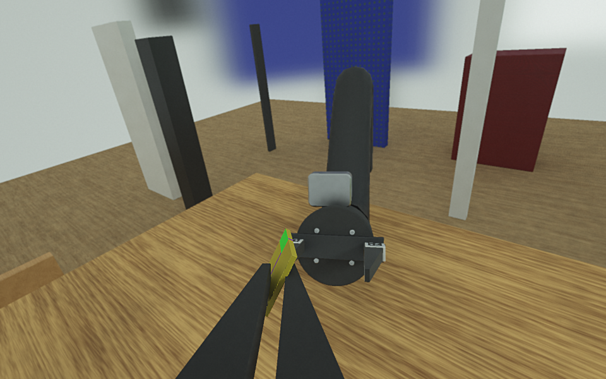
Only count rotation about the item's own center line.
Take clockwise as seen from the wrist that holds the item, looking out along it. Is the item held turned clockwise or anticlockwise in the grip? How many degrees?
Clockwise, 26 deg
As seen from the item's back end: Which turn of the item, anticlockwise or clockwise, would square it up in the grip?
Anticlockwise
